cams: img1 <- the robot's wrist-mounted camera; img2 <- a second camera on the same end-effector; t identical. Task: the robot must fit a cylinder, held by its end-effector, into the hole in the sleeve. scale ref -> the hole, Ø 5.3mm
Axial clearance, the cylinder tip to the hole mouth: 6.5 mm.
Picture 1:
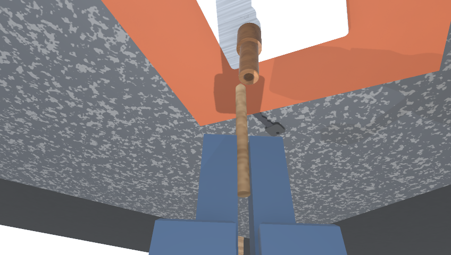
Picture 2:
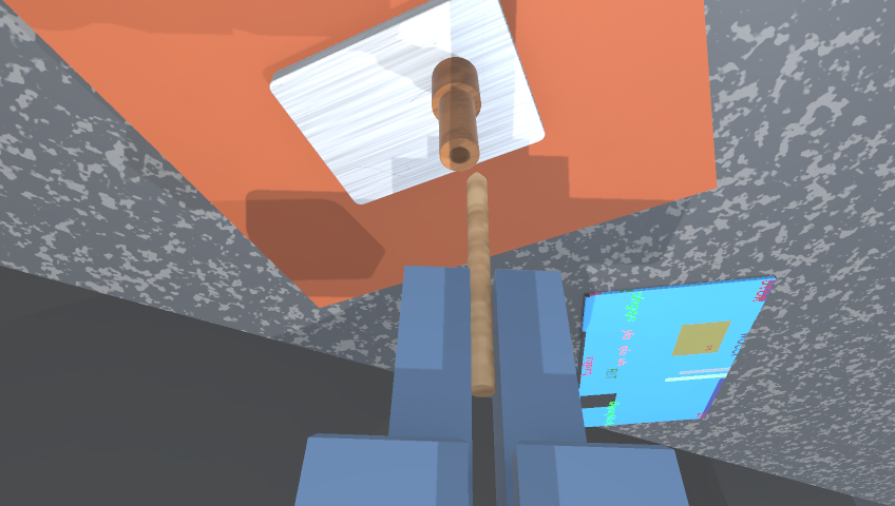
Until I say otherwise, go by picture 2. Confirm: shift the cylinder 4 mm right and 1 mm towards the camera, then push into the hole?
Not yet. That move goes the wrong way. Swing the cylinder's rear end 2.6 degrees right and 2.2 degrees towards the camera, pivoting on its tip. Shift the cylinder 4 mm left and 1 mm towards the camera. Then slide it straight in.
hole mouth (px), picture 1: [248, 77]
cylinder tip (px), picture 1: [240, 84]
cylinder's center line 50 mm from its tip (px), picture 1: [242, 170]
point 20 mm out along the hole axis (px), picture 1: [248, 105]
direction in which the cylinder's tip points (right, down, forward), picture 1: [0.02, -0.76, 0.65]
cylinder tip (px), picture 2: [476, 174]
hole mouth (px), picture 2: [459, 156]
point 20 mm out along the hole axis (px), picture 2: [462, 206]
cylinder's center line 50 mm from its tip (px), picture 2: [480, 343]
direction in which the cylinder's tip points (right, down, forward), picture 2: [0.02, -0.76, 0.65]
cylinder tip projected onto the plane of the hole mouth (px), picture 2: [475, 158]
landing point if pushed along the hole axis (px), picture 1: [240, 75]

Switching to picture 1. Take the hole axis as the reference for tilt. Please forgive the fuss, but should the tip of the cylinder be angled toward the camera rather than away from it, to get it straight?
Yes
